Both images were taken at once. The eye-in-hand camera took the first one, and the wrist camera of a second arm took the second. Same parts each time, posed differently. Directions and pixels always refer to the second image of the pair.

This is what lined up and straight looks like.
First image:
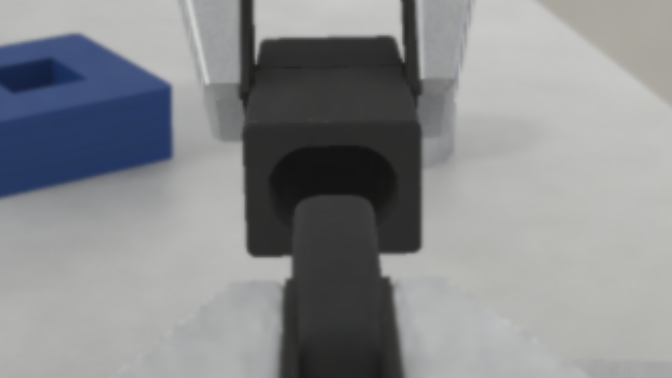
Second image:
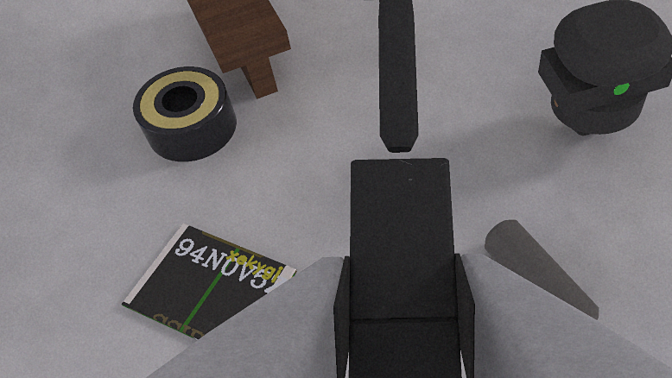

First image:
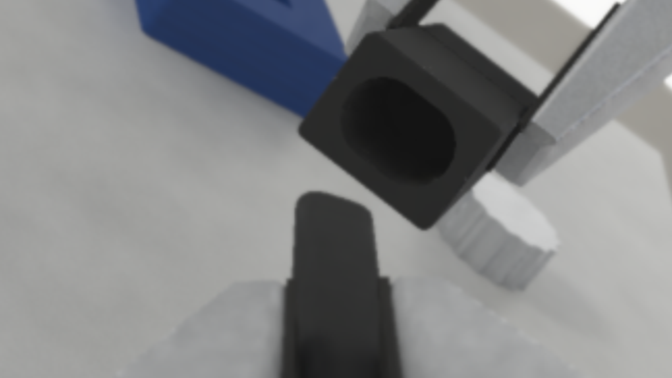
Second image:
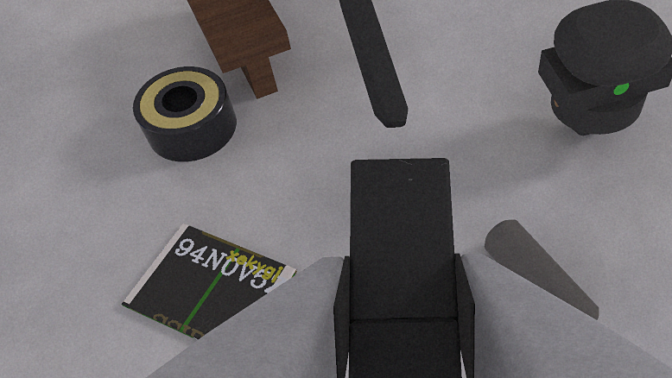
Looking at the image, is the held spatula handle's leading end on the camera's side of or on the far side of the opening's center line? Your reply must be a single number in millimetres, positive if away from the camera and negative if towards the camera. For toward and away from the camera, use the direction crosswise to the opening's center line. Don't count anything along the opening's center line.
8.2
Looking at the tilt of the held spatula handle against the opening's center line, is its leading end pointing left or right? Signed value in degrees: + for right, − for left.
14.4
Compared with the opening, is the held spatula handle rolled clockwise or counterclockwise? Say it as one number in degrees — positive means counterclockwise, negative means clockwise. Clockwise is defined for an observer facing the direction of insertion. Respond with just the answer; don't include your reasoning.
18.3
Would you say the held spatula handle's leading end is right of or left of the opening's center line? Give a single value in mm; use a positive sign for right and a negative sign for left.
-0.8
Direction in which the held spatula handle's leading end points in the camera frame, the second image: [0.28, 0.88, -0.38]
